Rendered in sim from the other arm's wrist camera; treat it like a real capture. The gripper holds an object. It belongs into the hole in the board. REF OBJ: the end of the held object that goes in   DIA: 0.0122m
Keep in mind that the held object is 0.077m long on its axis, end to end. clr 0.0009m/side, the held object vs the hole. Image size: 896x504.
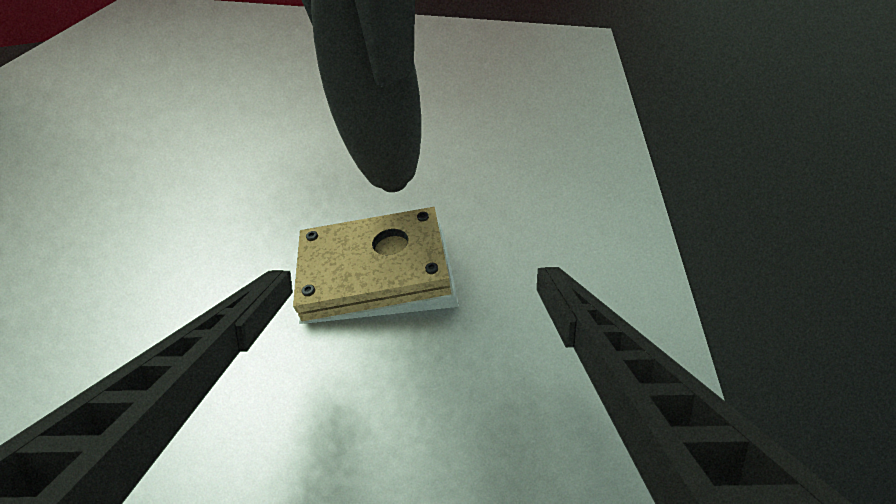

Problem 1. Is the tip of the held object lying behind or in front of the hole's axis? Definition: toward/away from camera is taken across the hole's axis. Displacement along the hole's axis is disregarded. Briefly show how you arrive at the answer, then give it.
Tip at (394, 183), hole at (390, 241)
Gap along the axis ≈ 10.8 mm
Pushed straight in, it lands at (398, 203)
Its miss has a component of 34.6 px away from the viewer
Scale that way ≈ 1.67 px/mm
Offset = 34.6 / 1.67 = 20.7 mm
Final answer: Behind
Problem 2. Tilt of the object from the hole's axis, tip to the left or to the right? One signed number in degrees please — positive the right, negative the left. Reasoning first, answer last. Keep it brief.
Tip at (394, 183)
50 mm back along its center line: (366, 64)
If it were straight, that would be at (366, 64)
The difference has a component of 0.0 px to the left
At about 3.08 px/mm, that's 0.0 / 3.08 = 0.0 mm
Its rear end leans asin(0.0 / 50) = 0° that way
Final answer: 0
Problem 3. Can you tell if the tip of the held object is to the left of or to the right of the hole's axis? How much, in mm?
7.1 mm right
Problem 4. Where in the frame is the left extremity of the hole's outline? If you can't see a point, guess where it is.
(372, 245)
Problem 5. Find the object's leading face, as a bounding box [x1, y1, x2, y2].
[381, 175, 407, 192]
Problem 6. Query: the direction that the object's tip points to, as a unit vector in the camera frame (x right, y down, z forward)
[0.10, 0.67, 0.73]
